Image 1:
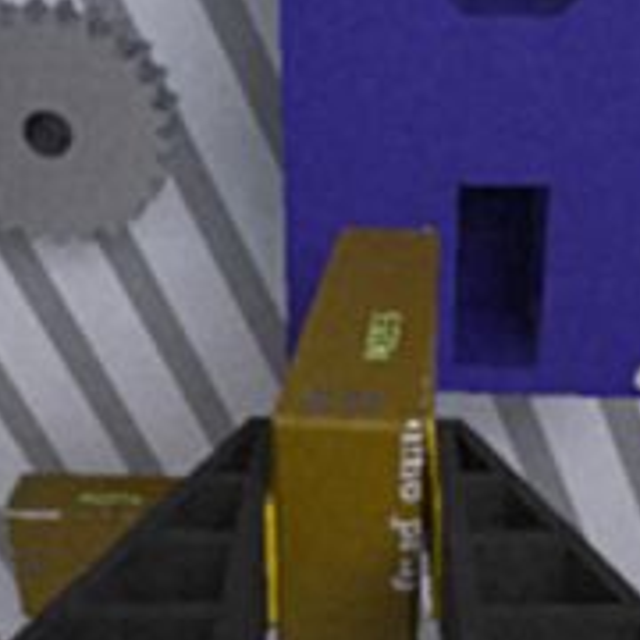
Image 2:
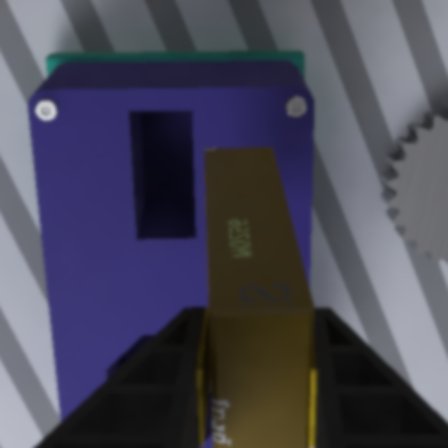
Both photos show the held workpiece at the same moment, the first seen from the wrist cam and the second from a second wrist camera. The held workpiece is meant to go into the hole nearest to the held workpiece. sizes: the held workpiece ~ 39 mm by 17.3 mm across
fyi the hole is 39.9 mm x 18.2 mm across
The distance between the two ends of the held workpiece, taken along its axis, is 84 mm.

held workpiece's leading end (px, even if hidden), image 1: (389, 330)
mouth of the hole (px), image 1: (499, 278)
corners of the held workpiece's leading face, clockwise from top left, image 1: (346, 231), (434, 233), (429, 425), (346, 422)
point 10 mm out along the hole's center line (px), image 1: (501, 296)
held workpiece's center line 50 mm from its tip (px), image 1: (367, 448)
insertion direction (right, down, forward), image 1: [0.07, -0.38, 0.92]
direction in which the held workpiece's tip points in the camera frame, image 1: [0.09, -0.33, 0.94]
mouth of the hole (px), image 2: (163, 176)
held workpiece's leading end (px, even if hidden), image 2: (238, 216)
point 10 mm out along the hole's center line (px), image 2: (161, 187)
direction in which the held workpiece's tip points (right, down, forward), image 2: [-0.07, -0.42, 0.90]
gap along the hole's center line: 31.9 mm
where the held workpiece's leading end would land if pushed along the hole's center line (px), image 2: (235, 178)
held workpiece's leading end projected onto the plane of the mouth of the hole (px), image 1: (396, 271)
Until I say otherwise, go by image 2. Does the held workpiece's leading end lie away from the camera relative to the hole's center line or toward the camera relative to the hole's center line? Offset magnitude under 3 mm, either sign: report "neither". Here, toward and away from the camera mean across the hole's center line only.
neither
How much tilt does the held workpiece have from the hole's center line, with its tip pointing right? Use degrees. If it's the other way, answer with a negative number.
-0.9
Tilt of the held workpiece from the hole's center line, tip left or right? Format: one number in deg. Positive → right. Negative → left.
-0.9
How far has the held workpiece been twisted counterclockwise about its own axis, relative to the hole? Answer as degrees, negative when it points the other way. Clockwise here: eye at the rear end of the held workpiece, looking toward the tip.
0.0
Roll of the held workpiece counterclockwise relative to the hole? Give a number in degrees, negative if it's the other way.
0.0
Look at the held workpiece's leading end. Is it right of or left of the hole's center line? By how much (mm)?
right, 21.1 mm
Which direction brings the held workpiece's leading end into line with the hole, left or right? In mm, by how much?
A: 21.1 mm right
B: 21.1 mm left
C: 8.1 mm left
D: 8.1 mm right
B
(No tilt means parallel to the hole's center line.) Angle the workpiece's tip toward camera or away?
away
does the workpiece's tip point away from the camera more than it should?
no
